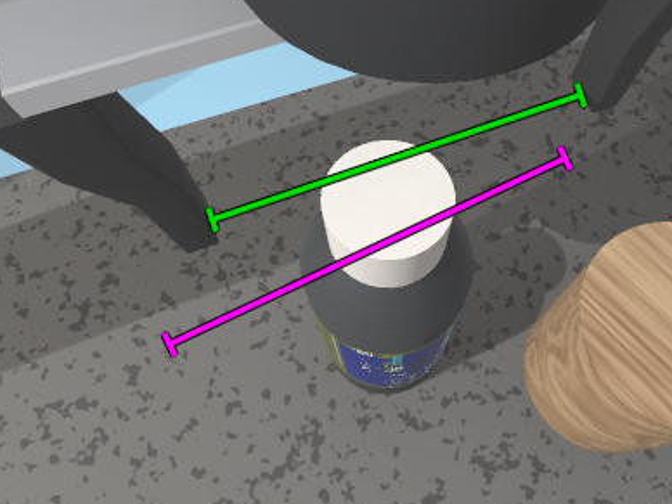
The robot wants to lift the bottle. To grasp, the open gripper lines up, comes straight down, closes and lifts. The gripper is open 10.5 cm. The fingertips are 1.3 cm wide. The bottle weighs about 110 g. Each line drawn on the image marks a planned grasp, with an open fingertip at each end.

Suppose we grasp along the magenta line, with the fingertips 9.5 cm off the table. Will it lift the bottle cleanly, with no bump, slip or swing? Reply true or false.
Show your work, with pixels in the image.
Open fingertips: [169, 344] and [565, 158]
Way in: clear.
The fingers overlap it by 2.0 cm from their tips.
Width at the pads: 2.8 cm
Once gripped, the pads press on it about 15° from head-on.
Weight: about 110 g
Center of mass: [386, 294], 0.1 cm horizontally from the middle of where it's gripped
The pads can hold that.
Answer: true
